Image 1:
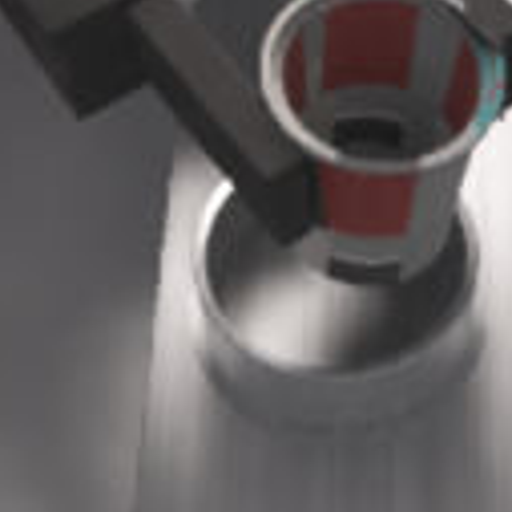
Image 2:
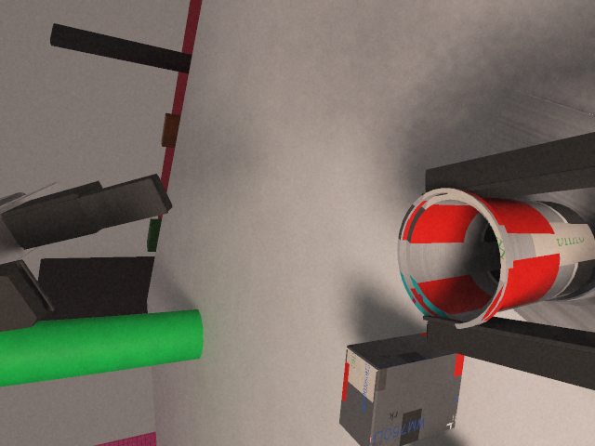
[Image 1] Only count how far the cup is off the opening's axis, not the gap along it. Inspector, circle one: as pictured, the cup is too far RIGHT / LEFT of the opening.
Right
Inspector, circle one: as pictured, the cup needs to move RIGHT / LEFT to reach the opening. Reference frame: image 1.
Left
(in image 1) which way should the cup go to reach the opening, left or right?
left
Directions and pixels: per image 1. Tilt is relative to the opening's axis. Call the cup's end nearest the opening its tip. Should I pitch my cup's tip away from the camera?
No.
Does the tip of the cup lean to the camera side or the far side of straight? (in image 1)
It leans to the far side, by 2.2°.
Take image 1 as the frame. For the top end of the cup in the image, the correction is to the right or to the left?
left
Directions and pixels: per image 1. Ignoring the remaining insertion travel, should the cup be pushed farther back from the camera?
No.
